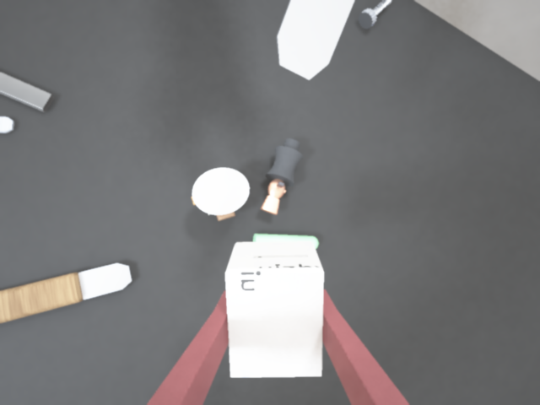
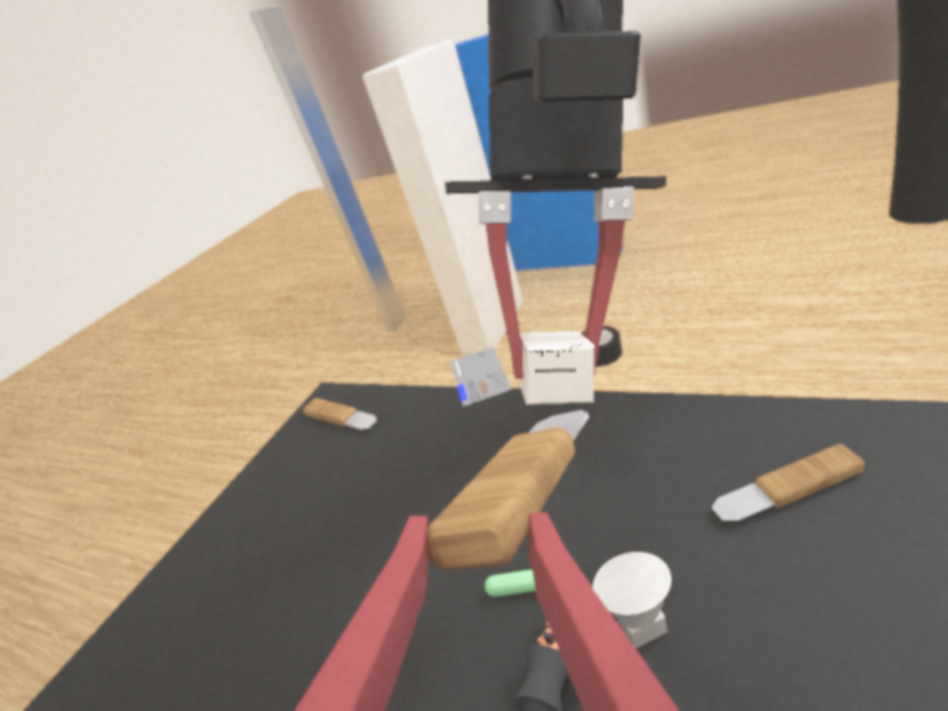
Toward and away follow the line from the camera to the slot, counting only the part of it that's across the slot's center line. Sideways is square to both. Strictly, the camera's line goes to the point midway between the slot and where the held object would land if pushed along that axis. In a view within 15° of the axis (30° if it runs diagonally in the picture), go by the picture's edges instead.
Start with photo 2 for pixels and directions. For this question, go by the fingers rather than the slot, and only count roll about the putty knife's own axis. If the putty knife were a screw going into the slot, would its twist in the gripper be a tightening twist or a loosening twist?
It would be a loosening twist of 18 degrees.
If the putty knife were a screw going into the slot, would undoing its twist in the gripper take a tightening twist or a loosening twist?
It would take a tightening twist of 18 degrees.
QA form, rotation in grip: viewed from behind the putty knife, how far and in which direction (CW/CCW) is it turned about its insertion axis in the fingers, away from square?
18° CCW
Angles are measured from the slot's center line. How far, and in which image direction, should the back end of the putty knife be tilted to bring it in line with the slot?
20° to the right
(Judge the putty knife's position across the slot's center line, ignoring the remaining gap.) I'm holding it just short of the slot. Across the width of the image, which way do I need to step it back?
To the right.
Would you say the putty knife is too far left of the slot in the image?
Yes
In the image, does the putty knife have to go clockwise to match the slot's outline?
Yes.
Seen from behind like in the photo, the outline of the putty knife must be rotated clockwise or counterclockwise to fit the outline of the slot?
clockwise
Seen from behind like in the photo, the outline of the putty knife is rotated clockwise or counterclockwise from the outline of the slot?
counterclockwise
